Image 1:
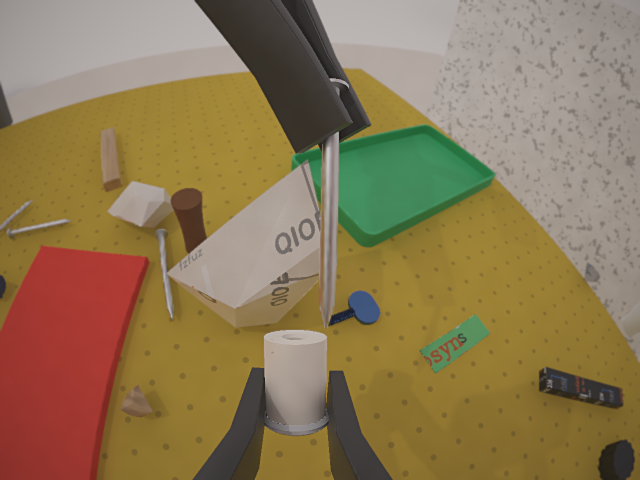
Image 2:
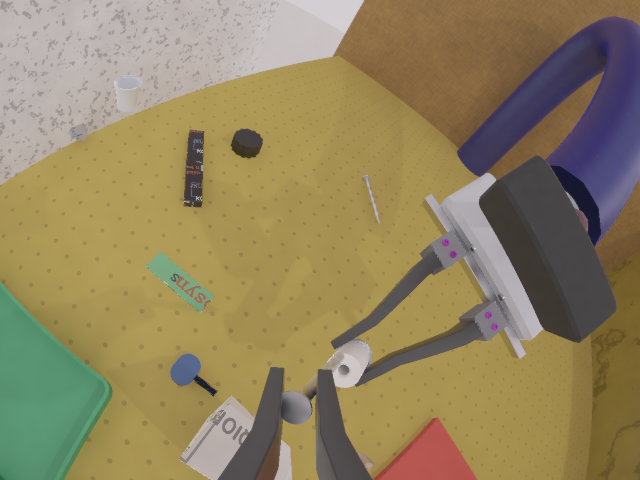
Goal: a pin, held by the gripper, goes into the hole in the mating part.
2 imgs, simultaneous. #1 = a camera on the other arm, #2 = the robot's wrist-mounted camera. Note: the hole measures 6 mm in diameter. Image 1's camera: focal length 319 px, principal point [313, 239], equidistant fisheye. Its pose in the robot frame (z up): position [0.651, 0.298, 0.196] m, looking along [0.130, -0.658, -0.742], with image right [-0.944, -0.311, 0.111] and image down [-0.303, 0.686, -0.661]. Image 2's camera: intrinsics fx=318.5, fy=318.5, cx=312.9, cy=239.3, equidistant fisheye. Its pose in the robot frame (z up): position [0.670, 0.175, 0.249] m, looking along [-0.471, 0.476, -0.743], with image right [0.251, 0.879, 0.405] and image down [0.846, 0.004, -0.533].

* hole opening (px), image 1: [295, 336]
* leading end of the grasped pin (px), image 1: [326, 328]
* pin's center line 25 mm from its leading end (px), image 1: [328, 237]
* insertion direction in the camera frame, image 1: [-0.01, 1.00, -0.06]
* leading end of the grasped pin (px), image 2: [342, 353]
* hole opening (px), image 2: [343, 370]
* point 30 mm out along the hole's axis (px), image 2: [326, 393]
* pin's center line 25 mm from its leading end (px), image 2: [330, 367]
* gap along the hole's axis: 3.9 mm
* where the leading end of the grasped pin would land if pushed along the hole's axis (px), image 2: [344, 351]
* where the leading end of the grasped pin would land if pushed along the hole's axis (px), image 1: [325, 341]

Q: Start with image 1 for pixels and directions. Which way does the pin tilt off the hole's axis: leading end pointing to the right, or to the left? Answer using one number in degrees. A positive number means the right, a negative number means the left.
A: -1

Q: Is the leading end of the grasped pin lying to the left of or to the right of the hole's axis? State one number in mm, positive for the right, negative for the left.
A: 8.8

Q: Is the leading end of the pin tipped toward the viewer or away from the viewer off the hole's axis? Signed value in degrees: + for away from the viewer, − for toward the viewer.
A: 3

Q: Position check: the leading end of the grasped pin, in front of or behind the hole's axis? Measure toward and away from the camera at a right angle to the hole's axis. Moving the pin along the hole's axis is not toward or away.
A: in front

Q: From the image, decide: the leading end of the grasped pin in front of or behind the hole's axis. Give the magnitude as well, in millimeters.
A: 5.5 mm in front
